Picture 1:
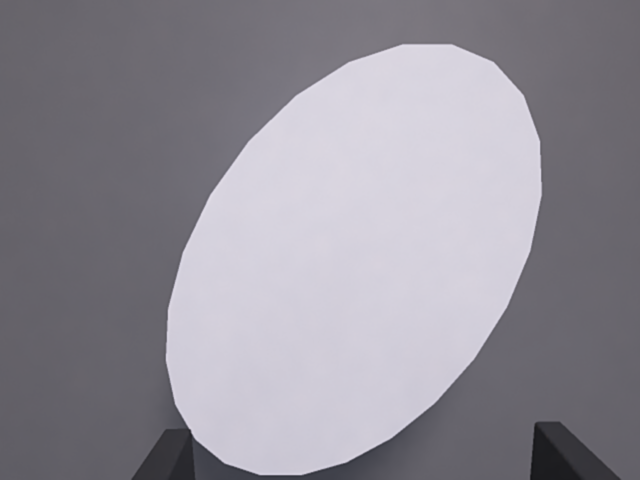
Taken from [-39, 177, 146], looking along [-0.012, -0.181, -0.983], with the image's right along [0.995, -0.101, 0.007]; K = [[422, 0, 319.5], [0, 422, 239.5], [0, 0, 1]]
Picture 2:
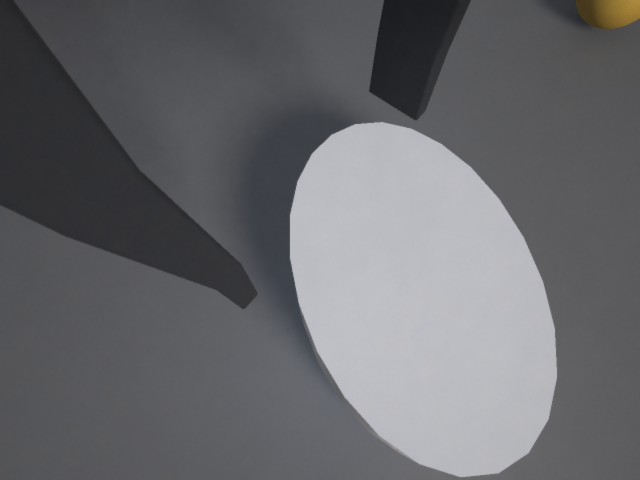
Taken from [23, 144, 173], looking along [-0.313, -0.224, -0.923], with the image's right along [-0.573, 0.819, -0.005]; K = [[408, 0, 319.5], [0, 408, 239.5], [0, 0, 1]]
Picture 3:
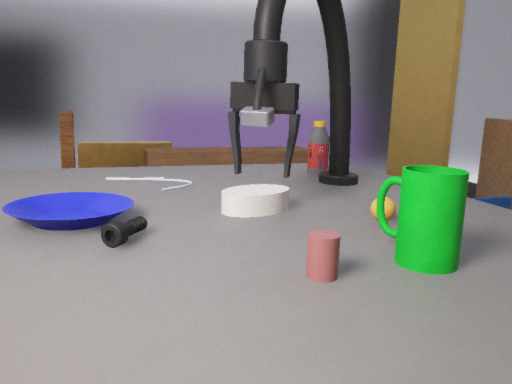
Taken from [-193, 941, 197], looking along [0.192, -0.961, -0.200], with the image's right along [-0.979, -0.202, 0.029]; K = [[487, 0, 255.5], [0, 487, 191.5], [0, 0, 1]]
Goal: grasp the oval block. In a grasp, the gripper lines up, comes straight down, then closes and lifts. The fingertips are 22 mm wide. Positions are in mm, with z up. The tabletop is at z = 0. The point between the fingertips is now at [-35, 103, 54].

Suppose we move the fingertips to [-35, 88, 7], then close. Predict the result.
A finger hits the oval block on the way in.

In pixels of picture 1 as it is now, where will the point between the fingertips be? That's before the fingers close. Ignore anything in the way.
[352, 410]

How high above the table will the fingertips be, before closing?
7 mm

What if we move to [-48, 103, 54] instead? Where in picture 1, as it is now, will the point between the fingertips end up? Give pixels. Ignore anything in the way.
[312, 469]

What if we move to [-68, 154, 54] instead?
[197, 280]

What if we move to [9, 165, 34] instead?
[501, 188]

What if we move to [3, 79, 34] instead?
[488, 475]
